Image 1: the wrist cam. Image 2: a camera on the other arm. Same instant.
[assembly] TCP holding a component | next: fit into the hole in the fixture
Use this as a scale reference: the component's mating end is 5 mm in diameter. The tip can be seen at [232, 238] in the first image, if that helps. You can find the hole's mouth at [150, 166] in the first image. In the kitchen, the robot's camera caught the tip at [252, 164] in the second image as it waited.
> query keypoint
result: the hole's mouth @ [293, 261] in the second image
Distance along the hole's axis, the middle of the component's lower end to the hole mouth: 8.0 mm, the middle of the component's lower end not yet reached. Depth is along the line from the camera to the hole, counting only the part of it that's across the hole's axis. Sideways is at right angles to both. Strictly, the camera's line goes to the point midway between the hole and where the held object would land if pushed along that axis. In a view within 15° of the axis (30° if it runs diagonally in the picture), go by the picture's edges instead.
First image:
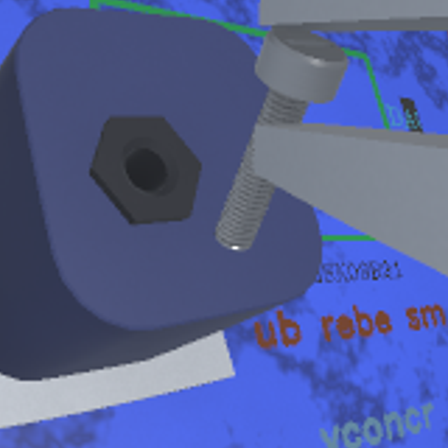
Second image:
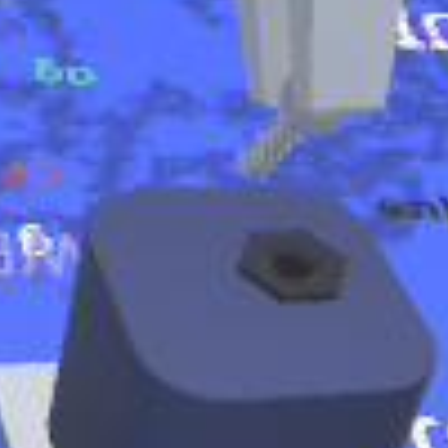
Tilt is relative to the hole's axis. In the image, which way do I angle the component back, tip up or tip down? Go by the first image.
Tip up
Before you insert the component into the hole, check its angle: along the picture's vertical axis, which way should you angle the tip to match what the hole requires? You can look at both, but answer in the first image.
Up
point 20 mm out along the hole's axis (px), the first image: [232, 96]
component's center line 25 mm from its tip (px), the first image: [303, 59]
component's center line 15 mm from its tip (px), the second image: [291, 123]
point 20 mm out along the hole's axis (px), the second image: [325, 150]
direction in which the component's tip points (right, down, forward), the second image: [-0.21, 0.33, 0.92]
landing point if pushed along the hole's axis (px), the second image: [241, 207]
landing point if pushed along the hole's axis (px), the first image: [199, 258]
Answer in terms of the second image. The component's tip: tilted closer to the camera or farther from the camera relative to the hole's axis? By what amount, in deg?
farther, 28°
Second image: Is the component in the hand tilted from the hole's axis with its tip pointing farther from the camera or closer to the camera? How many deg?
farther, 28°
